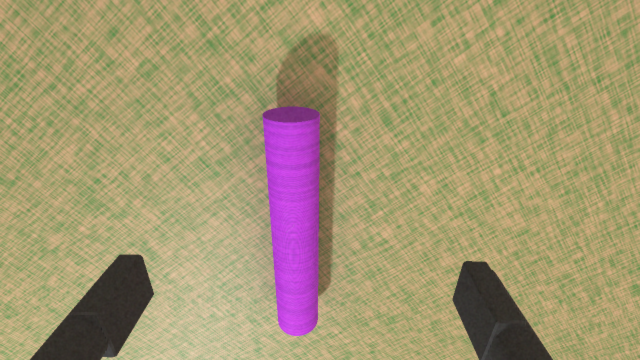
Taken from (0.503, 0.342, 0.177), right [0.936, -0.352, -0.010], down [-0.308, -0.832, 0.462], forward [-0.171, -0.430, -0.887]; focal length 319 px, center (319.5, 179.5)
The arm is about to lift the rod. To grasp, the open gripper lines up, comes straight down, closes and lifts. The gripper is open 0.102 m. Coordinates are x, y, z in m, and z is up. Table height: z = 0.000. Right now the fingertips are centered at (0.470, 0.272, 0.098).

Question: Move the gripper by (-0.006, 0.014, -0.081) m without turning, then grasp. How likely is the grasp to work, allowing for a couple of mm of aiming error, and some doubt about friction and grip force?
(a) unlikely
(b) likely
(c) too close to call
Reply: b
